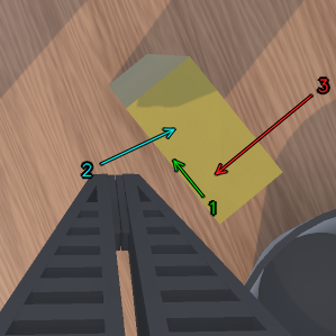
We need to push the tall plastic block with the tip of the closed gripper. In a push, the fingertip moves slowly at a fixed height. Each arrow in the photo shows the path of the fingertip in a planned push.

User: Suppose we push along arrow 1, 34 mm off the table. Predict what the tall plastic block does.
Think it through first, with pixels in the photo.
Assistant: The push goes from (203, 196) to (174, 160).
In the photo, it goes mostly up.
The center of mass is at (174, 118). Projected to the push's height, it's at (167, 112).
The push's line passes left of the center of mass.
Pushing up, left of the center of mass, turns it clockwise.
Answer: It slides, and turns clockwise by about 10° (seen from above).
